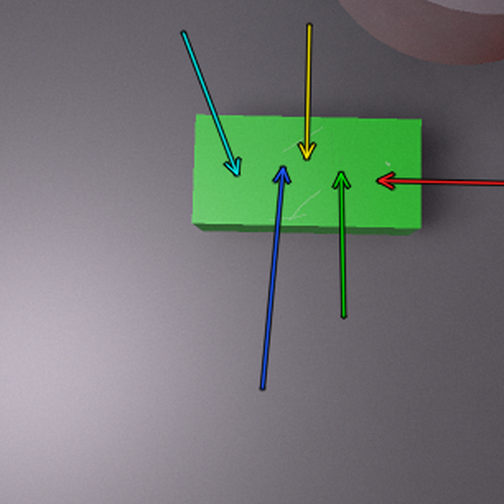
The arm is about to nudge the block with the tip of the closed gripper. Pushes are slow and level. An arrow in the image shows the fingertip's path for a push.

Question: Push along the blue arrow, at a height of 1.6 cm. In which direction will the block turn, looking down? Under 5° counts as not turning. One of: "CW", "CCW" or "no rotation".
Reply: CW
